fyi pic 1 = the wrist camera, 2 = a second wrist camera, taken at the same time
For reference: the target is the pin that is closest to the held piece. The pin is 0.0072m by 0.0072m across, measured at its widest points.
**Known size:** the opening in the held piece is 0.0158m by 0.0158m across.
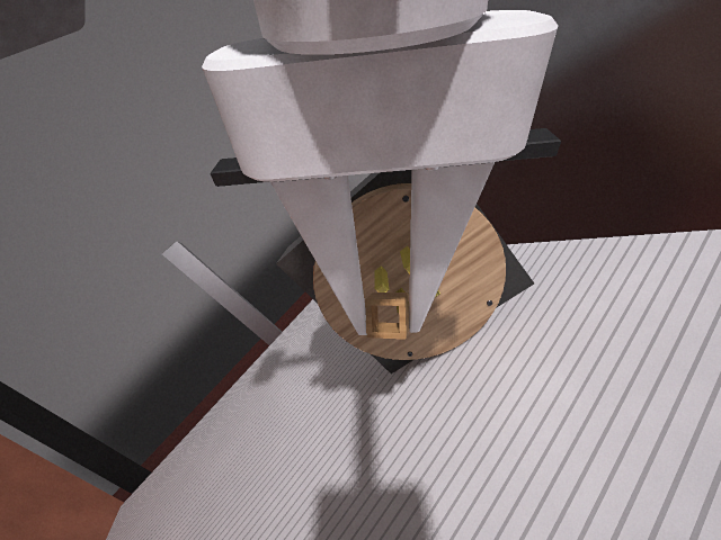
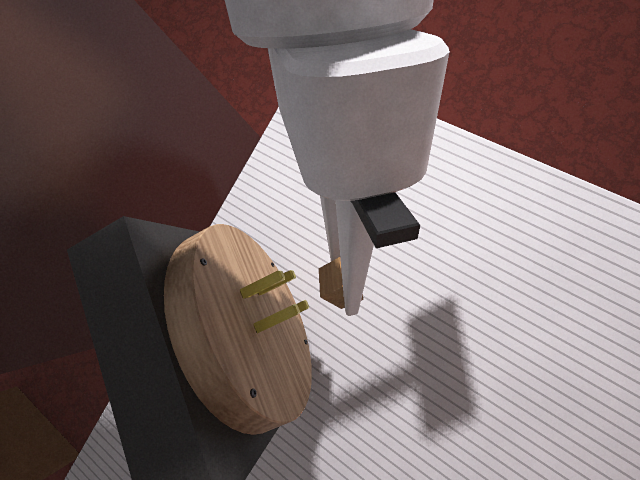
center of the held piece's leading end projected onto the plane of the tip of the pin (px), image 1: (388,291)

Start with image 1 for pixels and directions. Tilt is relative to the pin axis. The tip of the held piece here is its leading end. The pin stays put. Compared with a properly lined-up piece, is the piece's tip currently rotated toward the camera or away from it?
The tip is rotated 16° away from the camera.

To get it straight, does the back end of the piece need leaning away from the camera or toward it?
Away from the camera

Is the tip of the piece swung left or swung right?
It's swung right.

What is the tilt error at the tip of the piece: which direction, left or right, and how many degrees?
Right, 11°
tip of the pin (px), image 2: (297,308)
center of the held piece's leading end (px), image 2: (329,288)
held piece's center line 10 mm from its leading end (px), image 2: (341,282)

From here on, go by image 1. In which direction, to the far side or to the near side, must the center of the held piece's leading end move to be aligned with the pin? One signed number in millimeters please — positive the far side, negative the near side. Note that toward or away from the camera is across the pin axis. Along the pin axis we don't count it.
-1.2

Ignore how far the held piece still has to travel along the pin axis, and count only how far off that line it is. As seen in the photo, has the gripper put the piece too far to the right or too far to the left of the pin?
It has put it too far to the right.
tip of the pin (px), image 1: (382,290)
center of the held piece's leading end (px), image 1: (390,310)
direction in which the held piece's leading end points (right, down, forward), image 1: [0.25, -0.15, 0.96]
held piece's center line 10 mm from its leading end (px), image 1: (387,315)
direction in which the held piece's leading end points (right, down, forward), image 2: [-0.76, 0.45, 0.47]

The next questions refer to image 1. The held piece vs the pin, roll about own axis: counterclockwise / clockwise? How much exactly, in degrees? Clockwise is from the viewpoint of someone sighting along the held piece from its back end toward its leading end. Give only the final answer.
36° clockwise
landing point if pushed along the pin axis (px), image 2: (297,304)

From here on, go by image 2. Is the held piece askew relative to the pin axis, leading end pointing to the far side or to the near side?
far side
